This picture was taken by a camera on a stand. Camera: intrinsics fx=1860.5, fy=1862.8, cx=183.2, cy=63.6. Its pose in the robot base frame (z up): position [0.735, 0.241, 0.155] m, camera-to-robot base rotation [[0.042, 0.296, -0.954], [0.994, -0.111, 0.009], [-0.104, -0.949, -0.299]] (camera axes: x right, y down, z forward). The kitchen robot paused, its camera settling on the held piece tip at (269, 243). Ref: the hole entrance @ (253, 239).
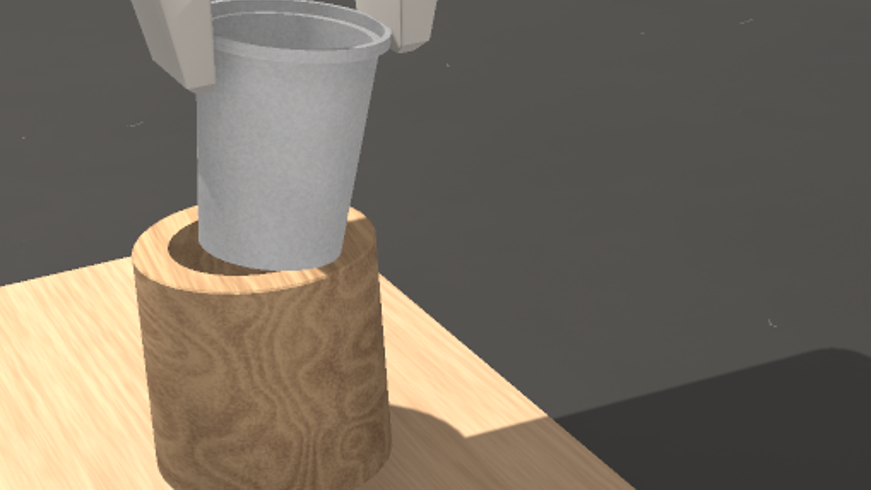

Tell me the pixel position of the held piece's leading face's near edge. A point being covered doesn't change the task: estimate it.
(273, 270)
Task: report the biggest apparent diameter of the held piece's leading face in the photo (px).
142
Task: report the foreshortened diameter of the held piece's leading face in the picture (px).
51
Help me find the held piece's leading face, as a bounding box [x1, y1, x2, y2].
[198, 218, 340, 270]
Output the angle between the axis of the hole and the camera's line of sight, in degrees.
67
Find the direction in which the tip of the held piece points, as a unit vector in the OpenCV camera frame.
[-0.07, 0.96, 0.27]
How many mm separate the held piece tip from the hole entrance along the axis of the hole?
18.0 mm
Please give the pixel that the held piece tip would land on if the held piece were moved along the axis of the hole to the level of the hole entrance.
(279, 346)
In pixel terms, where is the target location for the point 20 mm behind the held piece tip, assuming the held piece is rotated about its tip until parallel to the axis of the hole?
(258, 124)
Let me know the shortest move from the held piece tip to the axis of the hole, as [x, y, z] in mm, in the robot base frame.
[-44.7, -0.8, 0.0]
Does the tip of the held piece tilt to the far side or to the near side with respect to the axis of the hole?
near side
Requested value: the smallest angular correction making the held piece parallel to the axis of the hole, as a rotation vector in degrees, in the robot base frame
[10, 1, 0]
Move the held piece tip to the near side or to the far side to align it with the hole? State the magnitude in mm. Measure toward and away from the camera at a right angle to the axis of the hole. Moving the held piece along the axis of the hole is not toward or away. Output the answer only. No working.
44.7 mm to the far side
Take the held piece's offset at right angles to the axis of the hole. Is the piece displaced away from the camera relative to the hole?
No
